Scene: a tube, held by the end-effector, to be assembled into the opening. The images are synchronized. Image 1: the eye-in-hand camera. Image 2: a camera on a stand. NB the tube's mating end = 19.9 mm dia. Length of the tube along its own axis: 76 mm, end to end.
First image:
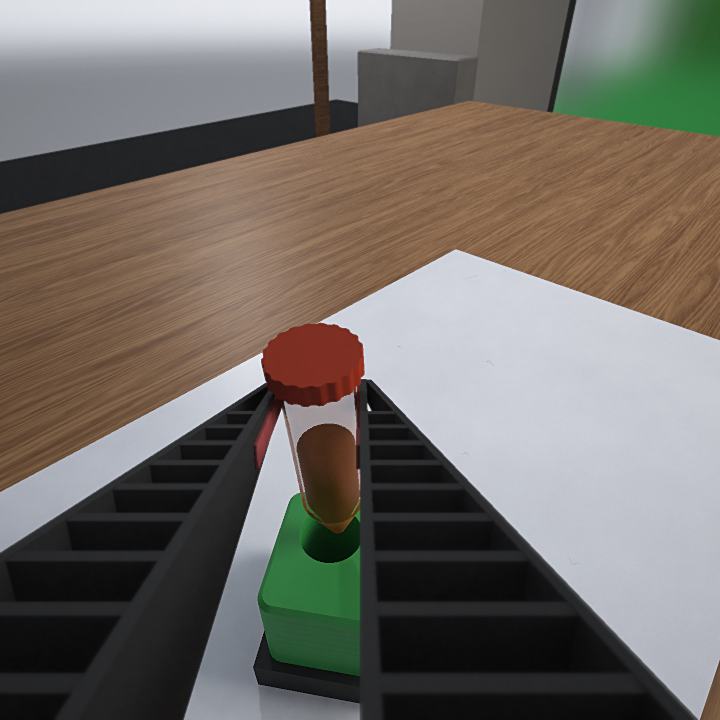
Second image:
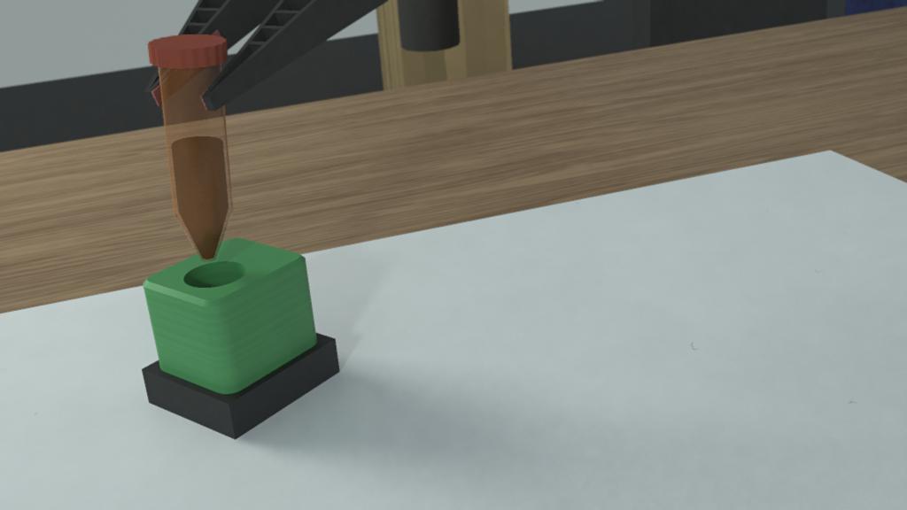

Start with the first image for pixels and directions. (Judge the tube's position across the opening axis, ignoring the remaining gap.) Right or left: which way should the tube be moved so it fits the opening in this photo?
left
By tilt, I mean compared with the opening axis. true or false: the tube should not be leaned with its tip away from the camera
true
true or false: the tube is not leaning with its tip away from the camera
false
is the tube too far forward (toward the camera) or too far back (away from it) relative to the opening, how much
too far forward, 1 mm
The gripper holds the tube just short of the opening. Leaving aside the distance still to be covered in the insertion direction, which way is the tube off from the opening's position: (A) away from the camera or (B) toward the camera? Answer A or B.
B
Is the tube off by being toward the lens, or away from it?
Toward the lens, 1 mm.
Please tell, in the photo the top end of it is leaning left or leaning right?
left
